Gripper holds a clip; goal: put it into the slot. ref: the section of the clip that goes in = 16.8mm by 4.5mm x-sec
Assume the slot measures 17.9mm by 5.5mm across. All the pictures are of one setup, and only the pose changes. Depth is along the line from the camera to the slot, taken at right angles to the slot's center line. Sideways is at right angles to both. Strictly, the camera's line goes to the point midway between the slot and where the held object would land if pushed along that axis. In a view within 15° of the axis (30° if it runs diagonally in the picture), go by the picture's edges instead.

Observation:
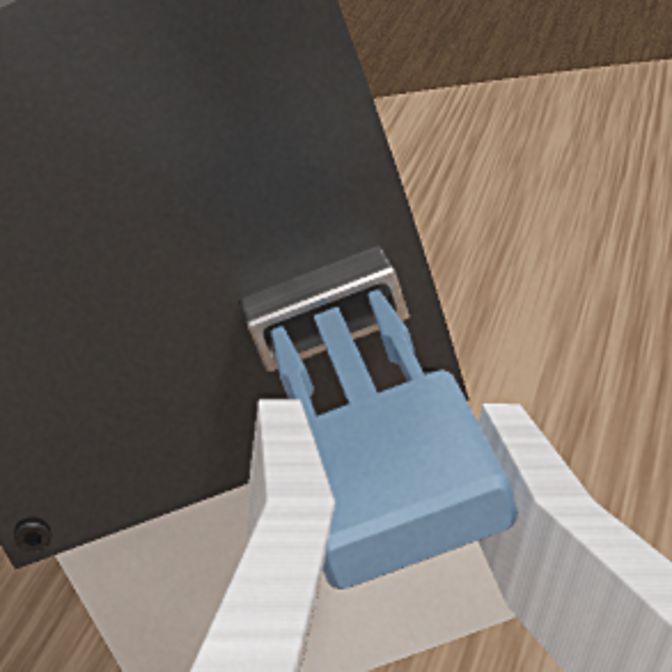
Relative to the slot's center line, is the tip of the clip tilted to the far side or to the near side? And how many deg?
0°
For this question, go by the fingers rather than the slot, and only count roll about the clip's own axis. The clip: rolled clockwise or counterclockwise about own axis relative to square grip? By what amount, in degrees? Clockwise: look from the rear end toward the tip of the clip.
25° counterclockwise
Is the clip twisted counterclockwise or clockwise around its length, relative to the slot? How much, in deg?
0°
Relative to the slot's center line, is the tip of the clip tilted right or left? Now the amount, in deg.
0°
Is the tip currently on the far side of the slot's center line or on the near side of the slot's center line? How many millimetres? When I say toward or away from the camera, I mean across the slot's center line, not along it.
0.5 mm to the near side

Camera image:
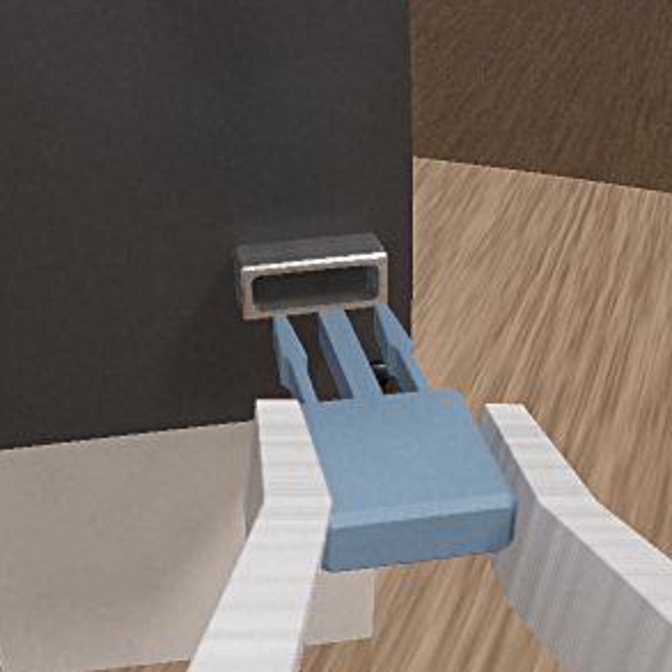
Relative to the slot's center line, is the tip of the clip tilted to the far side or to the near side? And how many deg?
0°
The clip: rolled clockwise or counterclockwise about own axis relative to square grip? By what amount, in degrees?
8° counterclockwise
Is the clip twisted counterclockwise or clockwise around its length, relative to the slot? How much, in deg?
0°
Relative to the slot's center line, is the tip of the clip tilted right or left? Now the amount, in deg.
0°
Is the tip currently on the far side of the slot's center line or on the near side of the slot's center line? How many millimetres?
0.1 mm to the far side
